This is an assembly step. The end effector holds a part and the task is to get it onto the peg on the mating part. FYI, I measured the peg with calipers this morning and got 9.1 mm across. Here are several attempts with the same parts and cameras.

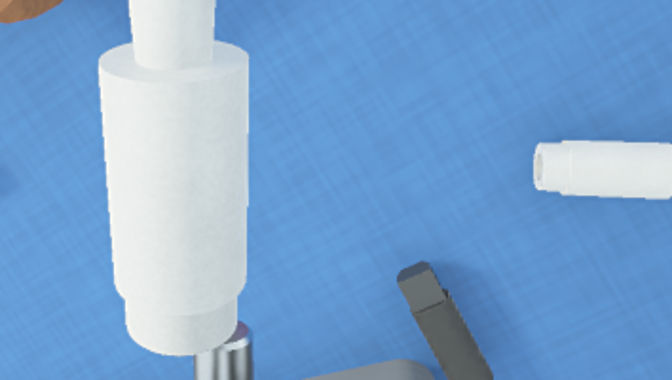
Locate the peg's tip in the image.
(222, 330)

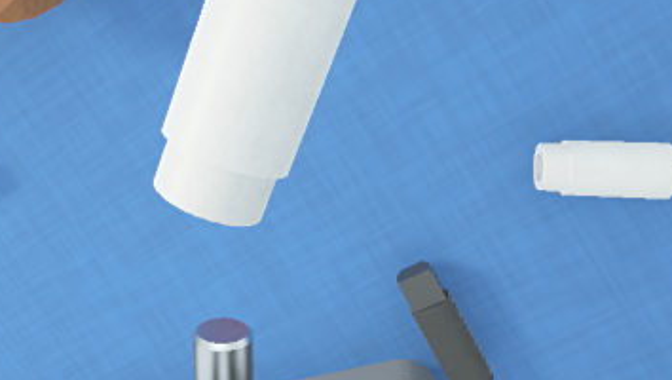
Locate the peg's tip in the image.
(222, 330)

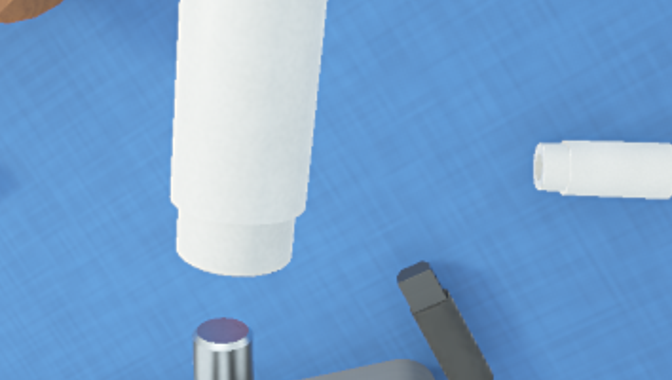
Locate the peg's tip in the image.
(222, 330)

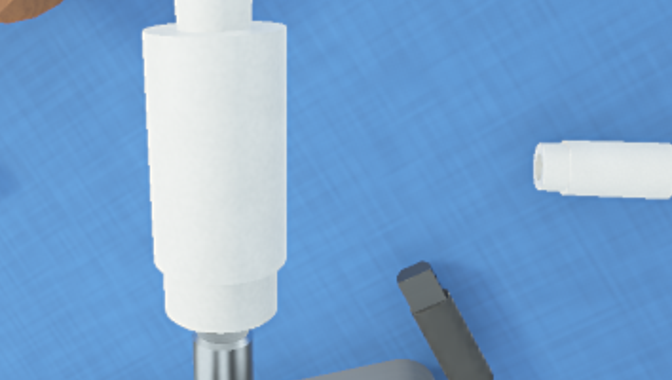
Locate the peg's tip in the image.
(222, 330)

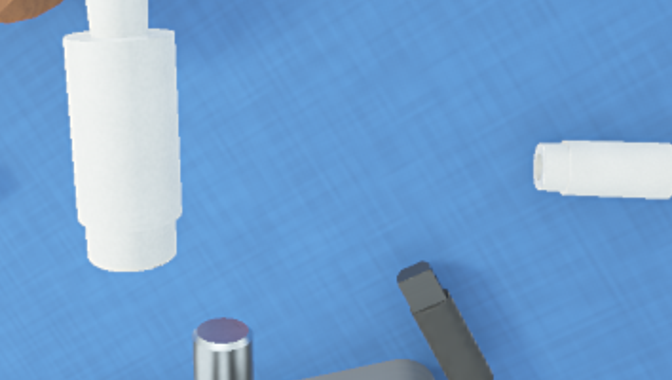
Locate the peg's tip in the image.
(222, 330)

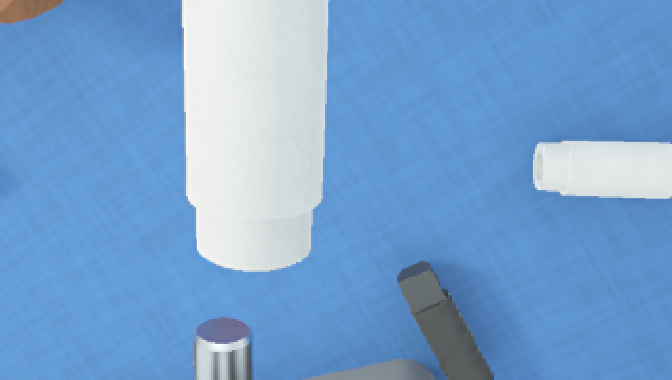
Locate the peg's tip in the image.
(222, 330)

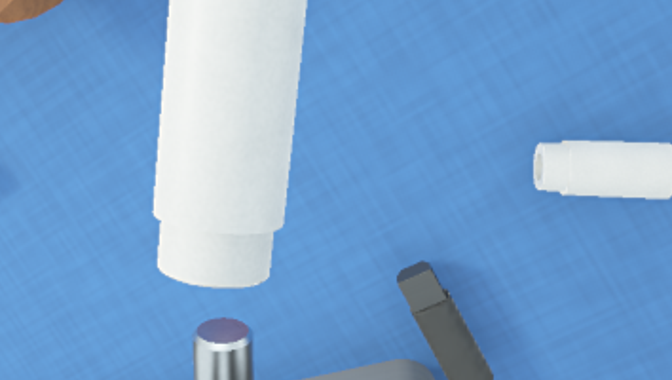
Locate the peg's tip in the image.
(222, 330)

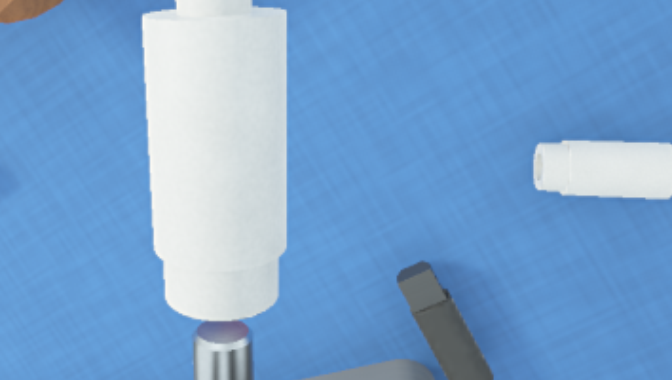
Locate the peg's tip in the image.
(222, 330)
